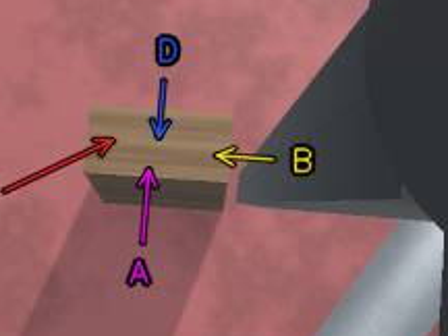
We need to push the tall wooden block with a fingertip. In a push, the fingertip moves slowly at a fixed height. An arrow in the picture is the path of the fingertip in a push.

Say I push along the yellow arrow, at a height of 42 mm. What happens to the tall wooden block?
It slides along with almost no turn.
